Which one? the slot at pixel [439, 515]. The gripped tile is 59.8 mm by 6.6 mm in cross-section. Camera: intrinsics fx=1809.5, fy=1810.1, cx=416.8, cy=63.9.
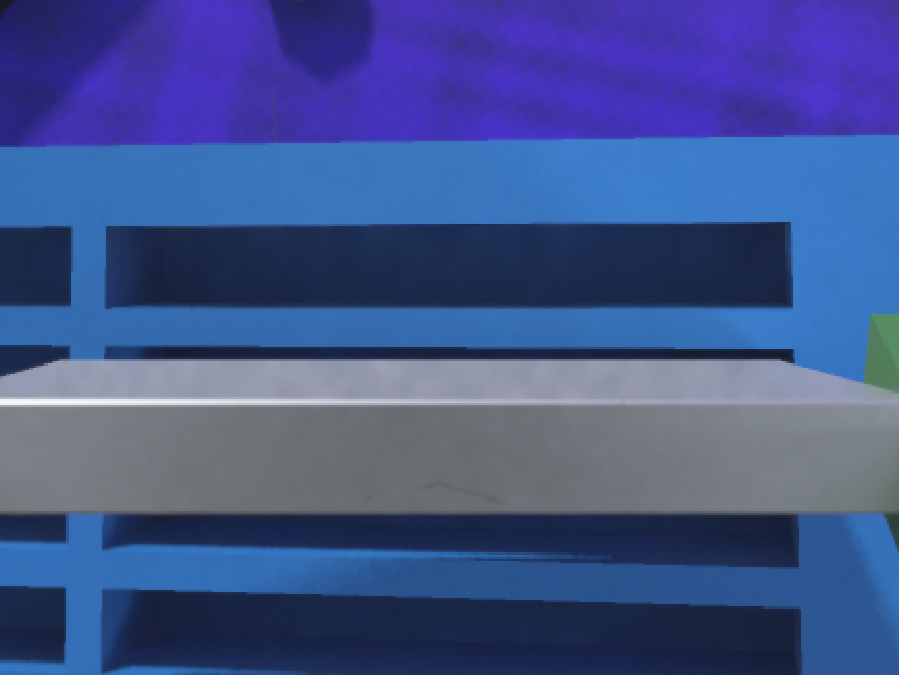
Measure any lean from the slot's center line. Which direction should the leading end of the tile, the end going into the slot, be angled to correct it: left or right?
right
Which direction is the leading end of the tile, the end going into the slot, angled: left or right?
left
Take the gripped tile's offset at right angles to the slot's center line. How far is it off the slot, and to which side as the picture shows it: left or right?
0.7 mm to the left
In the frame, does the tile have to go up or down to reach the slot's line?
It has to go down in the frame.
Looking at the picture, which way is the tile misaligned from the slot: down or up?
Up
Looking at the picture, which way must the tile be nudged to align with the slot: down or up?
Down
